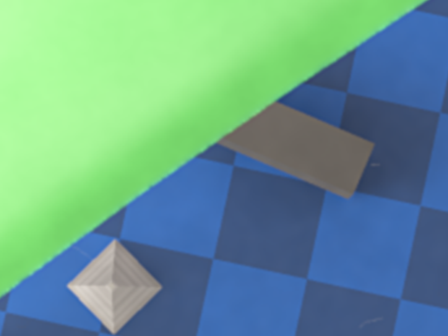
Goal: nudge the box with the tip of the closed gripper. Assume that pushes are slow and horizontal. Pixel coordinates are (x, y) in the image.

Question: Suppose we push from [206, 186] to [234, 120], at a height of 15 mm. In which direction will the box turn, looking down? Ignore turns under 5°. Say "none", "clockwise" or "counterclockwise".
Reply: clockwise
